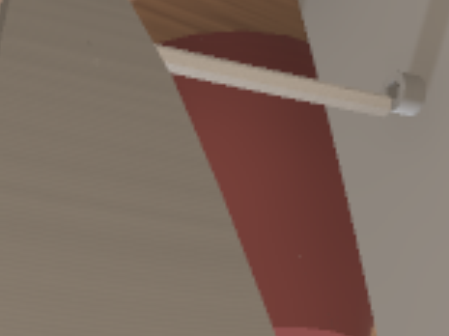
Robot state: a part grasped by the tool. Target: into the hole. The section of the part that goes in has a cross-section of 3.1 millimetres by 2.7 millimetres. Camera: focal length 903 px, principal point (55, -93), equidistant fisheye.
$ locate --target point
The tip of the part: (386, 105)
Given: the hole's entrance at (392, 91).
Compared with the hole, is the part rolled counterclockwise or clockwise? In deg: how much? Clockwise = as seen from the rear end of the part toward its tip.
Can't tell exactly from this view: somewhere between 43° clockwise and 10° counterclockwise. I'd look again from closer, or from another side.
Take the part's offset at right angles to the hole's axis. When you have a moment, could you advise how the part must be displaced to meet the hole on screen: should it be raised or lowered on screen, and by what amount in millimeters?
Raised, 2 mm
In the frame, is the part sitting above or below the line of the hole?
Below
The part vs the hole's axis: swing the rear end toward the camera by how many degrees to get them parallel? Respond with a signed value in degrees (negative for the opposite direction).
-1
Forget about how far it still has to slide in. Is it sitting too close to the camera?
Yes
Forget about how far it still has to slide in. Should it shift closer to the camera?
No
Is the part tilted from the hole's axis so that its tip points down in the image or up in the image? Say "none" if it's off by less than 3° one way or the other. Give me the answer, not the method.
none
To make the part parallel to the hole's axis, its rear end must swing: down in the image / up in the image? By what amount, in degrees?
0°
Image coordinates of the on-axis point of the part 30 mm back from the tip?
(193, 65)
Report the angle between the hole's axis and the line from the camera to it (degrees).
55°
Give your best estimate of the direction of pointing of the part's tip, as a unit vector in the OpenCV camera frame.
[0.94, 0.26, 0.22]
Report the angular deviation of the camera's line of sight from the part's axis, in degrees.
54°
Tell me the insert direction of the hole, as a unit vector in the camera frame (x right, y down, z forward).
[0.95, 0.25, 0.20]
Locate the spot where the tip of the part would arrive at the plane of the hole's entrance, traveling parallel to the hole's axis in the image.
(393, 107)
